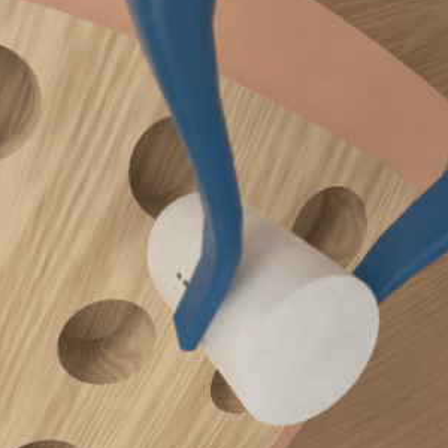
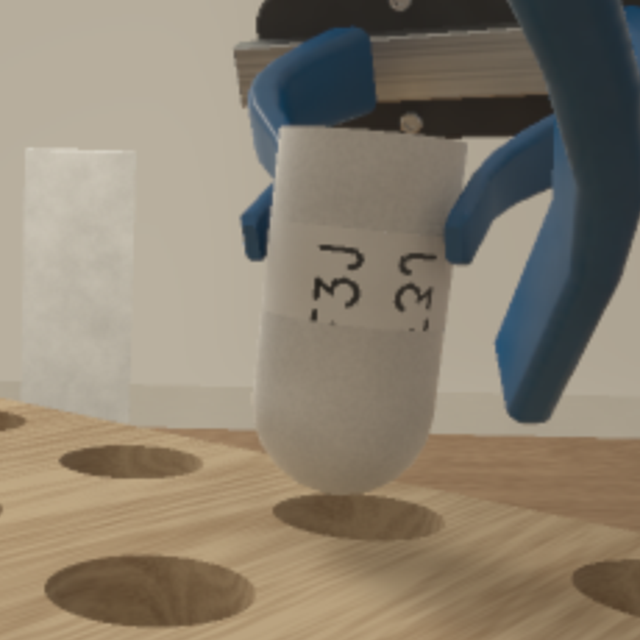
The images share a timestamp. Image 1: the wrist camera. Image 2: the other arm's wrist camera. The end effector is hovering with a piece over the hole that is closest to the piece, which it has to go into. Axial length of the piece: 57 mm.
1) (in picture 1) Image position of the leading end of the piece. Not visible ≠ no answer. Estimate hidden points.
(184, 232)
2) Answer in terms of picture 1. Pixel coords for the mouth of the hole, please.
(183, 170)
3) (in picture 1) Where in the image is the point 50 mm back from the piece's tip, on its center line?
(294, 335)
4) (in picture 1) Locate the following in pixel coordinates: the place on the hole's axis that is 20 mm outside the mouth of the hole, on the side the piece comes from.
(215, 194)
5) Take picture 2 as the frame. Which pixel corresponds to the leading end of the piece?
(332, 490)
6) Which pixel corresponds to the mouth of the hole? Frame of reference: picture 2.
(358, 515)
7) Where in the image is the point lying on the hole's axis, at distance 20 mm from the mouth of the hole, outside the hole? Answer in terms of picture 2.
(364, 401)
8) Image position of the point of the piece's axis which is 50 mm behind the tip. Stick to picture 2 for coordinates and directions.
(367, 179)
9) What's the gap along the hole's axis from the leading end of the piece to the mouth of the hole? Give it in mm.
7.5 mm
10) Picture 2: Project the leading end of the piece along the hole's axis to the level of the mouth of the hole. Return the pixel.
(330, 535)
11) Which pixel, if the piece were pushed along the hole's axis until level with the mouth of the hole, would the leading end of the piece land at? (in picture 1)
(174, 222)
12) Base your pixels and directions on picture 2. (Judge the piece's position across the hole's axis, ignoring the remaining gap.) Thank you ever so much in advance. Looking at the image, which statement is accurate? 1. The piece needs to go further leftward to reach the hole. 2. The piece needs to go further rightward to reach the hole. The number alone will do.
2
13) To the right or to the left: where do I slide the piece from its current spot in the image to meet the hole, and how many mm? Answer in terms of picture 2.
To the right, 4.4 mm
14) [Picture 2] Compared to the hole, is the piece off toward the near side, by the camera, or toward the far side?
Toward the near side, 13.4 mm.
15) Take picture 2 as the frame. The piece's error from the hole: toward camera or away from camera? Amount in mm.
Toward camera, 13.4 mm.
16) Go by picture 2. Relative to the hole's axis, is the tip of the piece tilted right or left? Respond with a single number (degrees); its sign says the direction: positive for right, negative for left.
-4
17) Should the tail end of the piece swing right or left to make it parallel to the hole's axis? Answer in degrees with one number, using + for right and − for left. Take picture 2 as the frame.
-4
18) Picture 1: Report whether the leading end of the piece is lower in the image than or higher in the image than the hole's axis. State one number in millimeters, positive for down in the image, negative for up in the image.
+14.1
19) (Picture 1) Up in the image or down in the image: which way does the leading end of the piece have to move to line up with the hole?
Up
